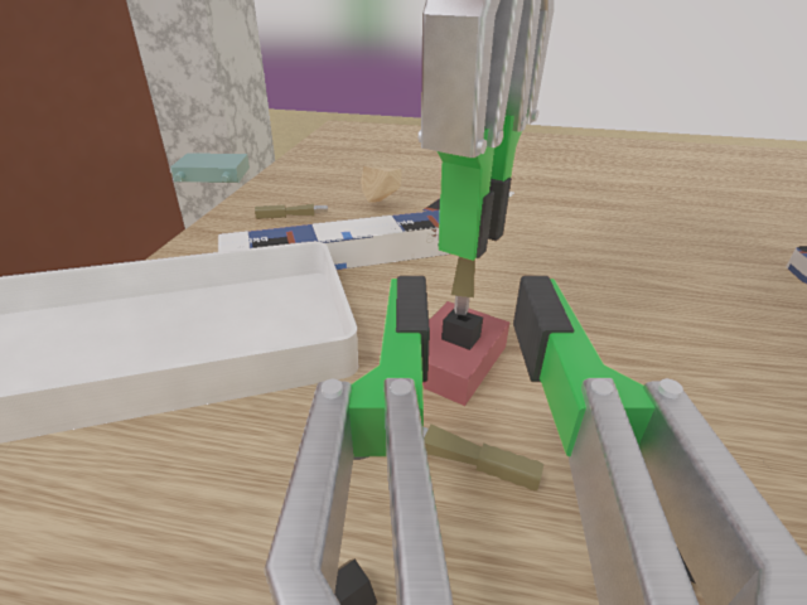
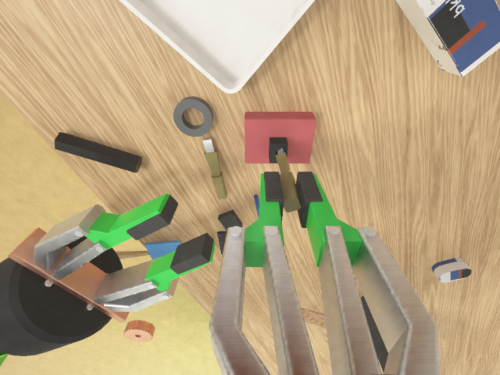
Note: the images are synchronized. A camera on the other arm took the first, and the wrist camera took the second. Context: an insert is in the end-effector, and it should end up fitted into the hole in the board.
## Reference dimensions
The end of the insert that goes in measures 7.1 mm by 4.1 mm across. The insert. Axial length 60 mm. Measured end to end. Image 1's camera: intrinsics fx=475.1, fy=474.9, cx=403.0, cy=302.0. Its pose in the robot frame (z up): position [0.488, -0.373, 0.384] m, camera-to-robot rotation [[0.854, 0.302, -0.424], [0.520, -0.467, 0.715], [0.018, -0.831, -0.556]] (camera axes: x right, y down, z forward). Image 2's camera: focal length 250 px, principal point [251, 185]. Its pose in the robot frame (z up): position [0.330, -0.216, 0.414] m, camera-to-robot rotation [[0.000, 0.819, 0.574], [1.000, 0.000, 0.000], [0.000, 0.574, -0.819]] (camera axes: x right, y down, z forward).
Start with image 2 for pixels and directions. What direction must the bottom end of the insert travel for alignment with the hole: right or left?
left

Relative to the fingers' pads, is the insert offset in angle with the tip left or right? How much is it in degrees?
0°

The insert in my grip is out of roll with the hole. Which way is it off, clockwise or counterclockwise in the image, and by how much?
Counterclockwise, by 21°.

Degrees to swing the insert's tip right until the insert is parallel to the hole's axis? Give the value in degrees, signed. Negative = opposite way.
0
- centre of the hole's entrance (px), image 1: [463, 318]
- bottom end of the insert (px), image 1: [460, 312]
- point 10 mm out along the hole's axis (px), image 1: [465, 301]
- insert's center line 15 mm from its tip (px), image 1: [463, 286]
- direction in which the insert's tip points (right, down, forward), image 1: [-0.02, 0.83, 0.56]
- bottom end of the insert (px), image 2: [280, 152]
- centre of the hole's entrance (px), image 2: [278, 153]
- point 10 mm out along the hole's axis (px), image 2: [279, 160]
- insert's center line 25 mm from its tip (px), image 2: [284, 170]
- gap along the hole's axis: 2.0 mm
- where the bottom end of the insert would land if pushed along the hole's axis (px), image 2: [280, 151]
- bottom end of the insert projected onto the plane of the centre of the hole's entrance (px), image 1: [460, 315]
